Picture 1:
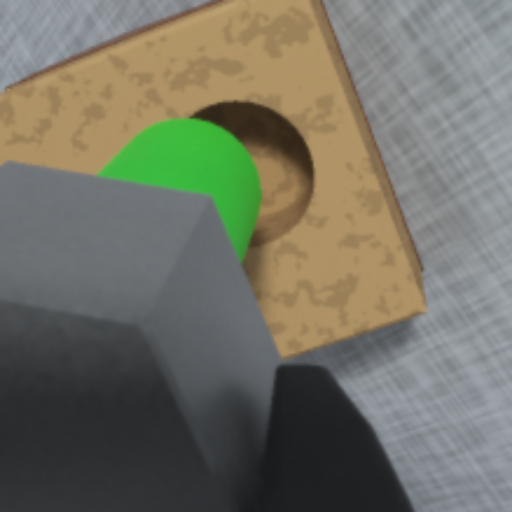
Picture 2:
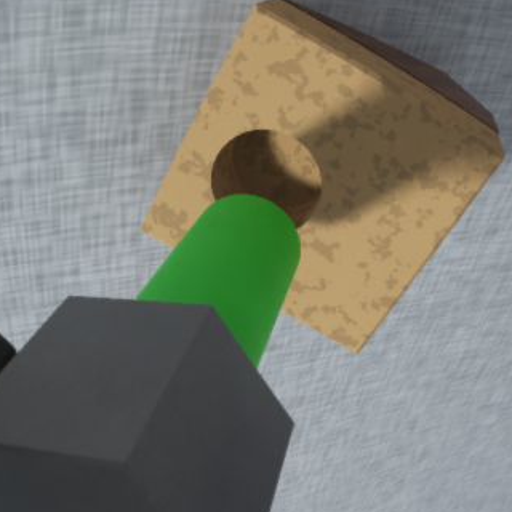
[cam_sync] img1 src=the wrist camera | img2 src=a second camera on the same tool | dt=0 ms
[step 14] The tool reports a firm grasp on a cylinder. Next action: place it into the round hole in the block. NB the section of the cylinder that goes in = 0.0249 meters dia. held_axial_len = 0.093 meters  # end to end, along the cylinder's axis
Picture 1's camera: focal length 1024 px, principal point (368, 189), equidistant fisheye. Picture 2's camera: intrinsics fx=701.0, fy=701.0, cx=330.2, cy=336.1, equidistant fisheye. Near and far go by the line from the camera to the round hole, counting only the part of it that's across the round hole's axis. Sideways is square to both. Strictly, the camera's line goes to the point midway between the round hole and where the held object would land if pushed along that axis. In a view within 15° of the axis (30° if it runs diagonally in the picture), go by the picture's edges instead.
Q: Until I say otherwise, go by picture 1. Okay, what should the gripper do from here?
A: Shift the cylinder 6.5 mm right. Then push it straight in.
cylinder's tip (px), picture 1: (186, 192)
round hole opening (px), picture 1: (237, 175)
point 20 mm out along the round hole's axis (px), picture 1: (223, 206)
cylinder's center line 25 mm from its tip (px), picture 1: (156, 240)
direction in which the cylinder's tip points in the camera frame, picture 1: [0.00, -0.27, 0.96]
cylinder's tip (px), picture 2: (246, 246)
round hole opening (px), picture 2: (265, 184)
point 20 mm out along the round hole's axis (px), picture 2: (246, 212)
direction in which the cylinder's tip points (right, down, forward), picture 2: [0.13, -0.51, 0.85]
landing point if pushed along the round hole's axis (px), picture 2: (269, 208)
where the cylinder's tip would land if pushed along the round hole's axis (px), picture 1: (208, 157)

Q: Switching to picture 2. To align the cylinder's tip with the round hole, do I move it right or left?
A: left

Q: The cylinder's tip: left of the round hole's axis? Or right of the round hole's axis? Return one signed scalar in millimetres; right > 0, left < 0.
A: 4.0
